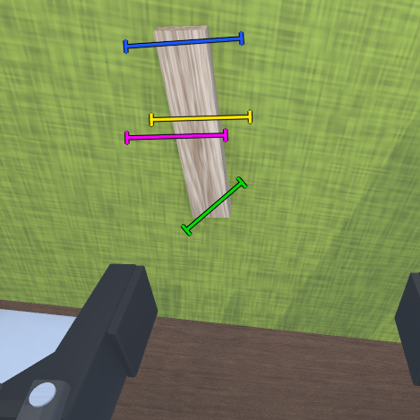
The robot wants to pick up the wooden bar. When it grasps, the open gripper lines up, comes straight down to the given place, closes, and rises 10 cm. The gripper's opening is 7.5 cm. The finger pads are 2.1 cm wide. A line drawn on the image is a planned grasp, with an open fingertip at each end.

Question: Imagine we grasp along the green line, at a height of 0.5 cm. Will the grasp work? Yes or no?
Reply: No
